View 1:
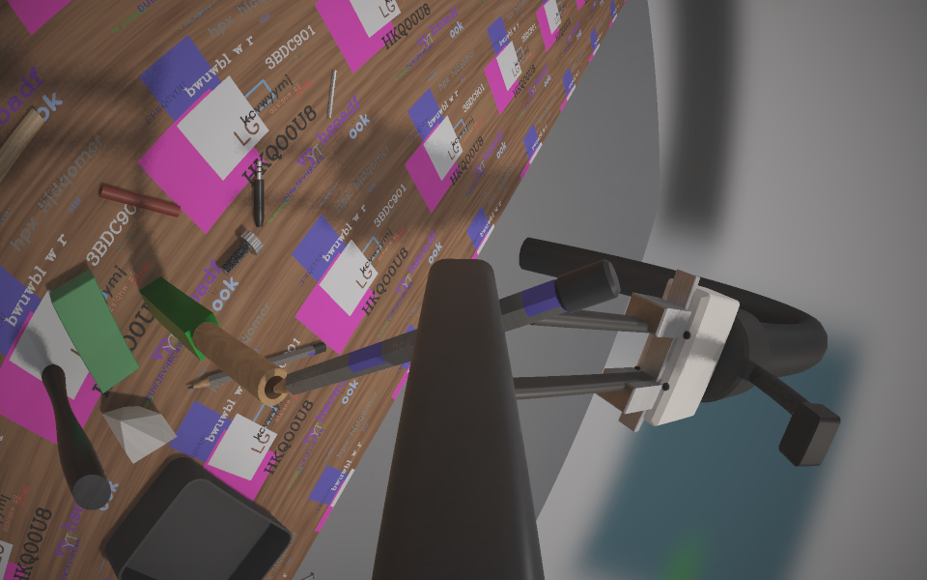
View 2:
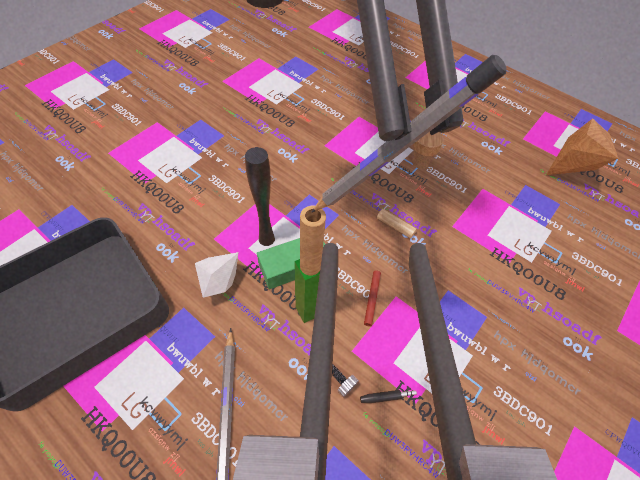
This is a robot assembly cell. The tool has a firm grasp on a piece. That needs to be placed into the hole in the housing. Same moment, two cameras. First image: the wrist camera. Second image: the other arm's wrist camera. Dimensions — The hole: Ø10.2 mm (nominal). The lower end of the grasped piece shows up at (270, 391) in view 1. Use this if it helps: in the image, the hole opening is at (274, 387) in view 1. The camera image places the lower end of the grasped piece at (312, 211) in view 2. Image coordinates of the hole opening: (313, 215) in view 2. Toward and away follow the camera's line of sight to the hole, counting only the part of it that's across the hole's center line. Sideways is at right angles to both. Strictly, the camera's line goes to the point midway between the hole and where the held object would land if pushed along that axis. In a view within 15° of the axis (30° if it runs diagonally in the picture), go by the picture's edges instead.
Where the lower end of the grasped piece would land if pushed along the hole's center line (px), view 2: (312, 212)
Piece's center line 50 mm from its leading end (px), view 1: (352, 365)
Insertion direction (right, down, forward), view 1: [-0.83, -0.23, 0.51]
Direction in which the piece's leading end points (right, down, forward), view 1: [-0.82, 0.32, 0.47]
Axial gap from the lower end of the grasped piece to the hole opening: 0.4 mm

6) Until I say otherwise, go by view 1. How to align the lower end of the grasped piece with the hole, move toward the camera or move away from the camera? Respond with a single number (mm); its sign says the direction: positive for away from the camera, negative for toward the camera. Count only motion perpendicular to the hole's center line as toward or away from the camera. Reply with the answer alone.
1.4

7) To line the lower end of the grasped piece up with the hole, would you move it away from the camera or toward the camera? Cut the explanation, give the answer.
Away

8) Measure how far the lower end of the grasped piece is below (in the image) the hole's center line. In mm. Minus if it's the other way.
2.3
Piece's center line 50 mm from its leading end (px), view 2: (362, 172)
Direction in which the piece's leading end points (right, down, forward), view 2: [-0.56, 0.37, 0.74]
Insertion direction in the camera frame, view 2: [-0.04, 0.53, 0.85]
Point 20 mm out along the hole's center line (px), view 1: (304, 407)
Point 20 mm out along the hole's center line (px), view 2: (314, 195)
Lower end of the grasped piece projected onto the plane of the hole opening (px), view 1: (269, 390)

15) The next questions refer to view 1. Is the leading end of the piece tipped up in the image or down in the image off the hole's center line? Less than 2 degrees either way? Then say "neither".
Down

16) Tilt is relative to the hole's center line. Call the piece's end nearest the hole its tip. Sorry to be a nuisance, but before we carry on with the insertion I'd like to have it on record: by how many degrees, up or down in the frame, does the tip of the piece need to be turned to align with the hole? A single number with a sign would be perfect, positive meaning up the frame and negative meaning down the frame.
+25.9°
